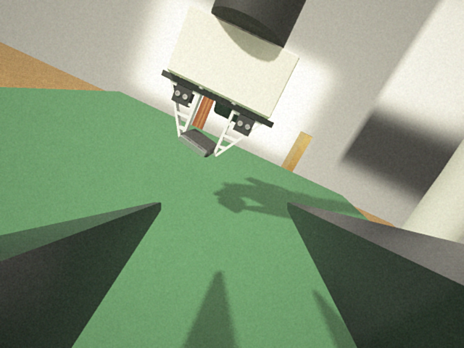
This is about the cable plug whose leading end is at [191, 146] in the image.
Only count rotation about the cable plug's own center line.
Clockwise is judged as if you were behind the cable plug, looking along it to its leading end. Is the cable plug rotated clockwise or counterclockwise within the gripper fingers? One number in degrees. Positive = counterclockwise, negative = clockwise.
+9
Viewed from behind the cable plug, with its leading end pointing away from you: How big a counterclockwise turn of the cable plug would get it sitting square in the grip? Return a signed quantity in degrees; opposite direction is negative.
-9
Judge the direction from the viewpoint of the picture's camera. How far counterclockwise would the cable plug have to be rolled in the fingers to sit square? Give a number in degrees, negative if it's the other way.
+9
